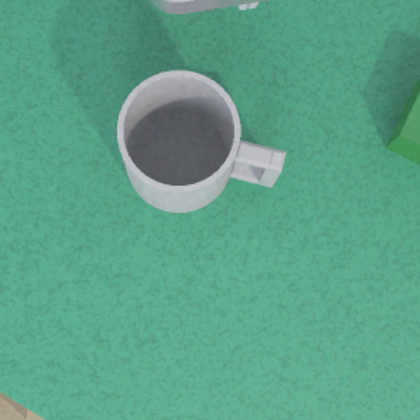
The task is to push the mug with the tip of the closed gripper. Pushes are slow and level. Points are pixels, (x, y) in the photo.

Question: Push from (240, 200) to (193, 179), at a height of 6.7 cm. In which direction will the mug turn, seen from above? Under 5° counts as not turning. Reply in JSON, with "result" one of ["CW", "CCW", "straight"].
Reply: {"result": "CW"}
